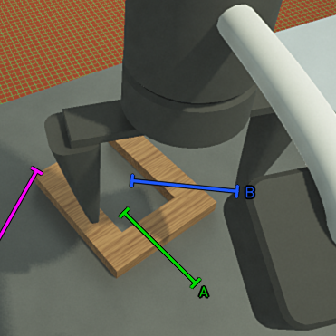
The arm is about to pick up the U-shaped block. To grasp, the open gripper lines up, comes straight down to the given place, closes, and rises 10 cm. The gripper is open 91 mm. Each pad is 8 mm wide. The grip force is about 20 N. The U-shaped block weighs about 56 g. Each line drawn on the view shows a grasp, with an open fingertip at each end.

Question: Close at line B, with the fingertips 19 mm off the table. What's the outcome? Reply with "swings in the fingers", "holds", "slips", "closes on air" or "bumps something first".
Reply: closes on air
